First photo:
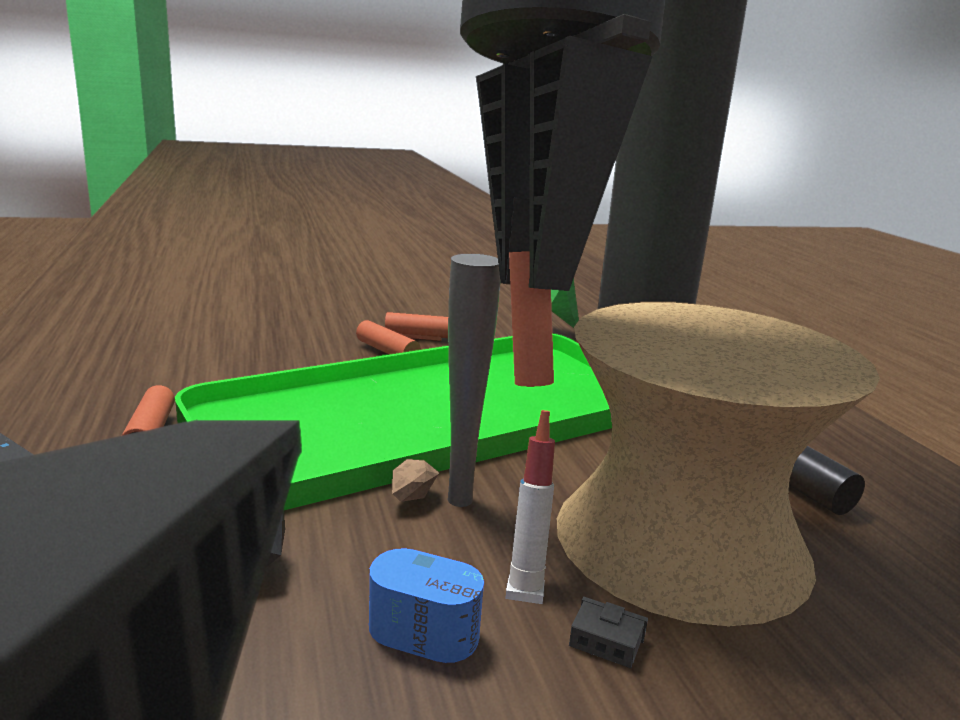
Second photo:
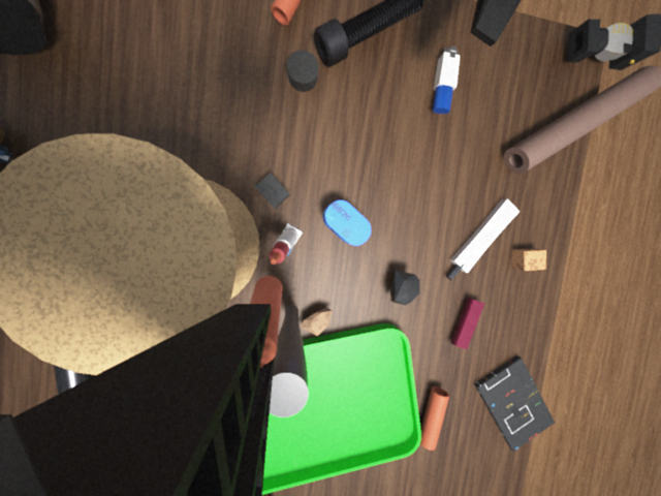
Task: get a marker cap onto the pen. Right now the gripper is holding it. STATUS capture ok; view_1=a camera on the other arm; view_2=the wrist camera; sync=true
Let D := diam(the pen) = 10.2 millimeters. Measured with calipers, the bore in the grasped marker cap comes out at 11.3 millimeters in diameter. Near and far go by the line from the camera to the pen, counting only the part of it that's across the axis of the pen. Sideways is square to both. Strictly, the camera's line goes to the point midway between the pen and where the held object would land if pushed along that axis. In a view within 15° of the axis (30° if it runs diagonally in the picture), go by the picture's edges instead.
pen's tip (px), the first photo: (545, 411)
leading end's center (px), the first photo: (534, 383)
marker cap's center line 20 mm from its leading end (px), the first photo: (532, 329)
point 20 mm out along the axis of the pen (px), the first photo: (551, 355)
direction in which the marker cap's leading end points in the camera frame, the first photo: [0.05, 0.99, 0.13]
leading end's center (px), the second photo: (268, 287)
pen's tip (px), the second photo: (273, 261)
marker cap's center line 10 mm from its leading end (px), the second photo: (267, 297)
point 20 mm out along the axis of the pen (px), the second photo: (264, 275)
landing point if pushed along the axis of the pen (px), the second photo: (271, 282)
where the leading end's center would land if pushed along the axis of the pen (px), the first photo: (532, 403)
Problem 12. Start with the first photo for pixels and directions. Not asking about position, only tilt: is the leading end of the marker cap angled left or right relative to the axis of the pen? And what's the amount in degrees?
8° right
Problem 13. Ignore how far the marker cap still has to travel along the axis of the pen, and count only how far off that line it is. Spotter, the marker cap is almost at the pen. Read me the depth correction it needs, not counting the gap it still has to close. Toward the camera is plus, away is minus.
+11.3 mm
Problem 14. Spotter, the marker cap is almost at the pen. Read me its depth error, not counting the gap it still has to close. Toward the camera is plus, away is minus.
-11.3 mm
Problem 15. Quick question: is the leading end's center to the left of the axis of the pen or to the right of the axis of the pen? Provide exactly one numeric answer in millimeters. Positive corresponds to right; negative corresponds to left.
-5.1
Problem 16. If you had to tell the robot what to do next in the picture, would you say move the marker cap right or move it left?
I'd say move it right.
